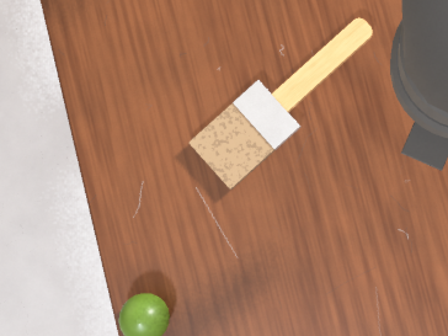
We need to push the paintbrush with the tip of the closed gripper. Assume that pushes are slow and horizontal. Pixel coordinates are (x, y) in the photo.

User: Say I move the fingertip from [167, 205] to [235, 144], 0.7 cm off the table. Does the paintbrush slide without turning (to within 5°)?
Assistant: Yes.
